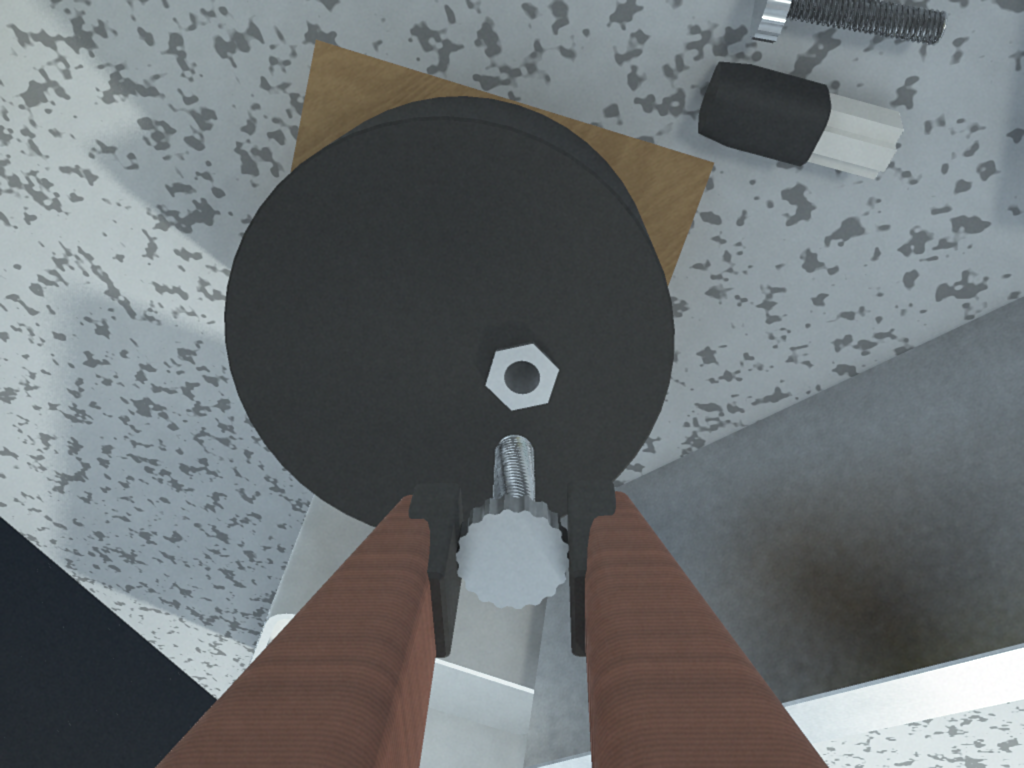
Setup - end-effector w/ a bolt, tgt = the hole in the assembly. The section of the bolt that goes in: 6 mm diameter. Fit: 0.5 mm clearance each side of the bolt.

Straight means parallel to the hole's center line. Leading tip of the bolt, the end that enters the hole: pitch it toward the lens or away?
Toward the lens
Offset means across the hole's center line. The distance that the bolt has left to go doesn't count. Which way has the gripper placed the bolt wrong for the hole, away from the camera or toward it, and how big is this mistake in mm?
Toward the camera, 1.6 mm.
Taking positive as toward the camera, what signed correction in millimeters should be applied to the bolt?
-1.6 mm
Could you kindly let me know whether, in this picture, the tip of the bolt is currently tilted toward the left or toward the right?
The tip is tilted toward the left.
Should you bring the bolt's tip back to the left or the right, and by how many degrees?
The right, 2°
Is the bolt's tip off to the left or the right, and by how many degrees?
The left, 2°
